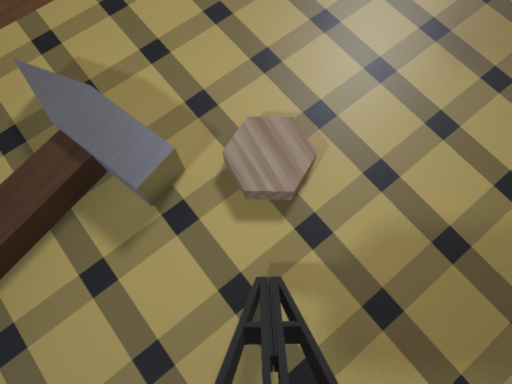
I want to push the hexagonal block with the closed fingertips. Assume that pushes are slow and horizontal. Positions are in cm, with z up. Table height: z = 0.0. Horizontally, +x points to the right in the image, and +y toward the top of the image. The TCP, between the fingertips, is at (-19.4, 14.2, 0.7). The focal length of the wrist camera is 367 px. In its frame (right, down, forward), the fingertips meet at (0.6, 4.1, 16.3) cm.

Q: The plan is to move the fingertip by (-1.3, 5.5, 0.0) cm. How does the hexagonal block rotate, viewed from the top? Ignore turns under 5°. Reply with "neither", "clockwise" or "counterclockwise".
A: clockwise

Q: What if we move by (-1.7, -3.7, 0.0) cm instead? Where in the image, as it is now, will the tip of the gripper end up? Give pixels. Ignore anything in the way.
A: (229, 376)

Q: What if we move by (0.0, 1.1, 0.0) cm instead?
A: (268, 259)

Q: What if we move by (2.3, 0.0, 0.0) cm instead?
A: (321, 283)

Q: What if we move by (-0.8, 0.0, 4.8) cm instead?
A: (246, 267)
